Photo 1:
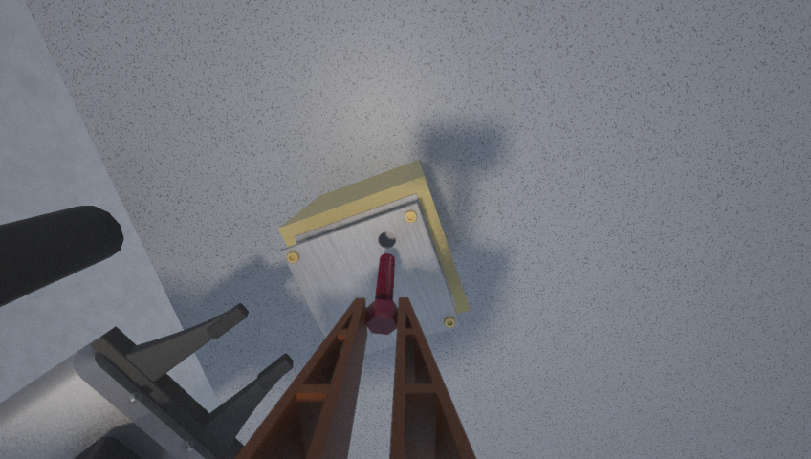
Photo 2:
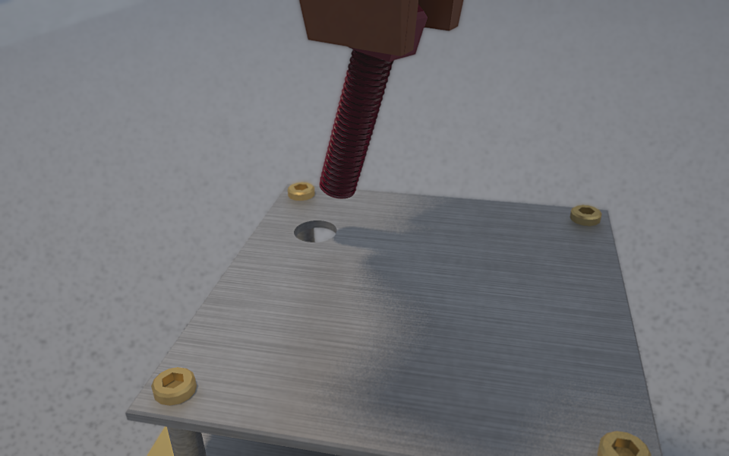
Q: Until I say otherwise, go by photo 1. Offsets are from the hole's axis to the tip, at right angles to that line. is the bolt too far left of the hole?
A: no
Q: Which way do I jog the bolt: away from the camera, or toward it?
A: toward
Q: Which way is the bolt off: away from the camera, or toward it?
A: away
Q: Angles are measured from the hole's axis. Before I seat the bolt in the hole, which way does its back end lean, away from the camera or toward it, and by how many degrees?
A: Away from the camera, by 18 degrees.
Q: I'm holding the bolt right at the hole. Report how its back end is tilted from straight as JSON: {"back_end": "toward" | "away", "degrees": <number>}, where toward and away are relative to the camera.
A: {"back_end": "away", "degrees": 18}
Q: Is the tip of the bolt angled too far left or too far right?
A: Too far left
